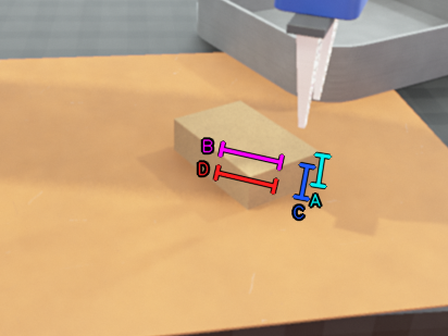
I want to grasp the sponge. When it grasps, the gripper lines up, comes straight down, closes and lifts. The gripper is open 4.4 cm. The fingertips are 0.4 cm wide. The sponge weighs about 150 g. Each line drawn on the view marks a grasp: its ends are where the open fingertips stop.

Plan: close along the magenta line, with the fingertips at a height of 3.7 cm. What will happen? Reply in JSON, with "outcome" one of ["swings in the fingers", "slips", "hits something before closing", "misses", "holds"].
{"outcome": "misses"}
